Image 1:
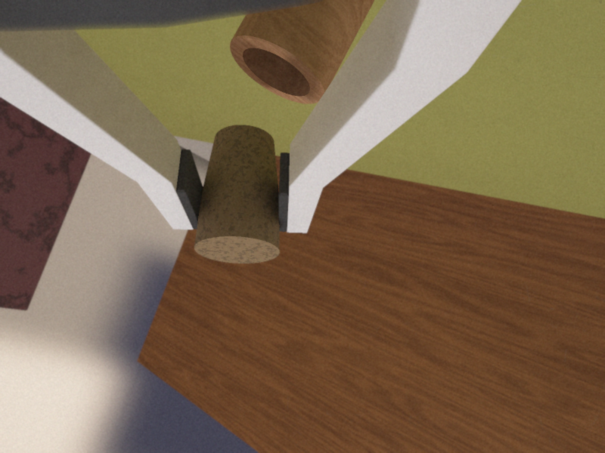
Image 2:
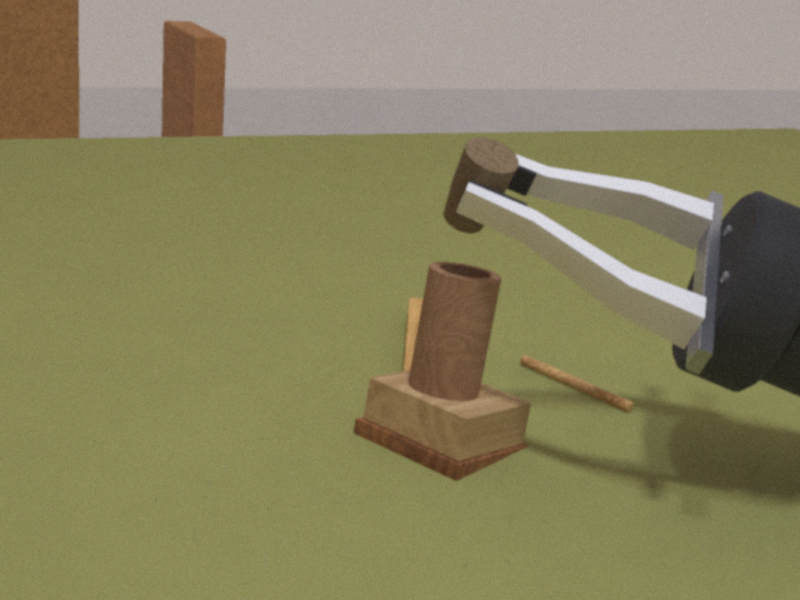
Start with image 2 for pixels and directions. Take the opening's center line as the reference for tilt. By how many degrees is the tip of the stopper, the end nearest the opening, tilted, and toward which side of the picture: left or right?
11.2° to the left
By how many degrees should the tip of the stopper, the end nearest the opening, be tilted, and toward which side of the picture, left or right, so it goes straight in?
11.2° to the right
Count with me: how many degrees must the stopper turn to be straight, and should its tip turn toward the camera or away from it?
26.6 degrees, toward the camera.
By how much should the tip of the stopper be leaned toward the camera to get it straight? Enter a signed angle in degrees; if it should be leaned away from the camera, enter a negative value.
26.6°
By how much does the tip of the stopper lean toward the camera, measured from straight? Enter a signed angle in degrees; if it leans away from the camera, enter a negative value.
-26.6°
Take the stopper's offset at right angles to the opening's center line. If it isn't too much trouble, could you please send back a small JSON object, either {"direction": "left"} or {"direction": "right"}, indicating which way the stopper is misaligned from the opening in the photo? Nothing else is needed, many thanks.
{"direction": "left"}
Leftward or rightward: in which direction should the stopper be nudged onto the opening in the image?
Rightward
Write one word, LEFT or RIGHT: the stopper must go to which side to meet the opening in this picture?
RIGHT
